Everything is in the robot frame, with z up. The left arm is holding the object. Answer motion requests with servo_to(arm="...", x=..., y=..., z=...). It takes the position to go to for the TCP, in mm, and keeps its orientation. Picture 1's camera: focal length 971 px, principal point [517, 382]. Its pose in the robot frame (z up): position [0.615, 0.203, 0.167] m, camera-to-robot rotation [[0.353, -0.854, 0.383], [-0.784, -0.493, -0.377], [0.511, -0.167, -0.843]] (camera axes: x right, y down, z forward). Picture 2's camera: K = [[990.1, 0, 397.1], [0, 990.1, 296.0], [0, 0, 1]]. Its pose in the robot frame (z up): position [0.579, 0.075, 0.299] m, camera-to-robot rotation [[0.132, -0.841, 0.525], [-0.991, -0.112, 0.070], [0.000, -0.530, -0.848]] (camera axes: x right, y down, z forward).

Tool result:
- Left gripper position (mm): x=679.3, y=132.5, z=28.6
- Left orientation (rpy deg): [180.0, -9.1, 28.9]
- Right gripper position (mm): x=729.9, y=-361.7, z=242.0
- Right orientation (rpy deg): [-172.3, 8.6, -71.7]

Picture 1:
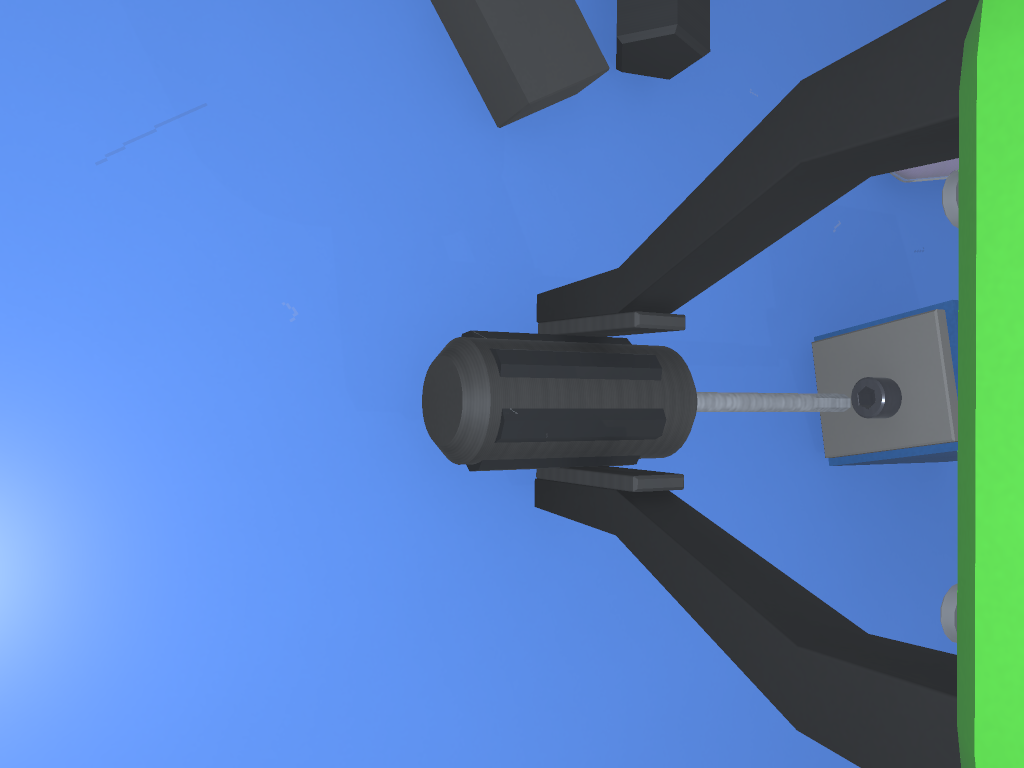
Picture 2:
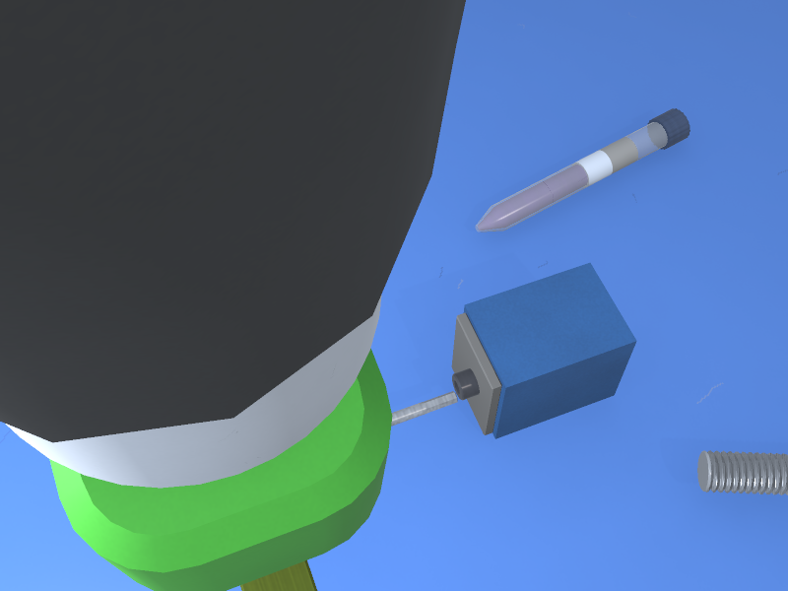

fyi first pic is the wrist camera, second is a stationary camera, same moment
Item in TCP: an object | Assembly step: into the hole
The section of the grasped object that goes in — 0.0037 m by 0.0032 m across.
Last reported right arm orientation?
[-172.3, 8.6, -71.7]

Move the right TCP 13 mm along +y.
servo_to(arm="right", x=729.9, y=-348.7, z=242.0)
